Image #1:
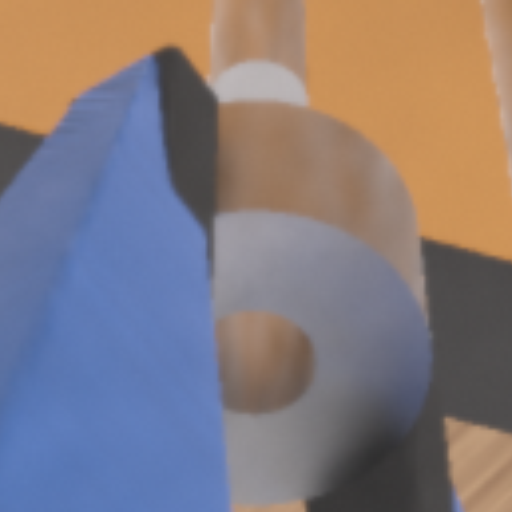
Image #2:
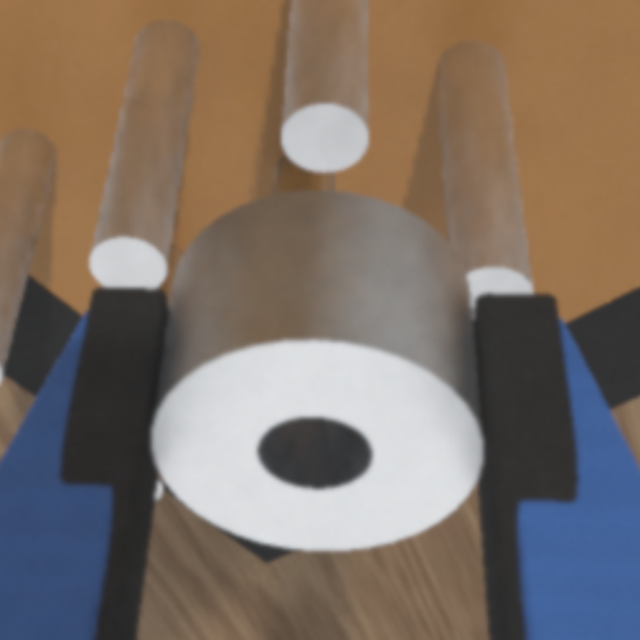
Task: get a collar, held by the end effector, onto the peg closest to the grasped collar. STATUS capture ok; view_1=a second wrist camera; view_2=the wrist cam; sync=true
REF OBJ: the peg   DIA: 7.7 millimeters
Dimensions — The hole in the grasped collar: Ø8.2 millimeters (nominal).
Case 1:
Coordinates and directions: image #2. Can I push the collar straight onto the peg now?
Yes. It's lined up and straight, so guide it straight on.
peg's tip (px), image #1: (257, 104)
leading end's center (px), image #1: (254, 242)
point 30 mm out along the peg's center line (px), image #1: (257, 311)
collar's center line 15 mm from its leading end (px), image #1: (254, 359)
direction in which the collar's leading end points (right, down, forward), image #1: [0.00, -0.49, 0.87]
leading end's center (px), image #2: (319, 299)
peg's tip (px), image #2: (324, 138)
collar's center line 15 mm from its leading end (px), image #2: (314, 448)
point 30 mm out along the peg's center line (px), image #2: (316, 390)
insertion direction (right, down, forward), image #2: [0.12, -0.68, 0.72]
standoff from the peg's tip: 20.7 mm
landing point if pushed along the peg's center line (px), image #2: (325, 136)
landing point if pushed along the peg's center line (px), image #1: (255, 106)
